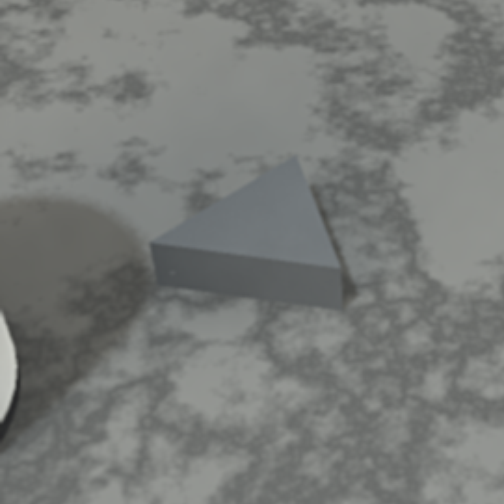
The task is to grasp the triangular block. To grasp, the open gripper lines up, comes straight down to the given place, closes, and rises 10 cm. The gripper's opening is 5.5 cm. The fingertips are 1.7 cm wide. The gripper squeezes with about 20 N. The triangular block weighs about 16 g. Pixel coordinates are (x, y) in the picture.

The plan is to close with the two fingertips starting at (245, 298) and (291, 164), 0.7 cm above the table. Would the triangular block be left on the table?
No
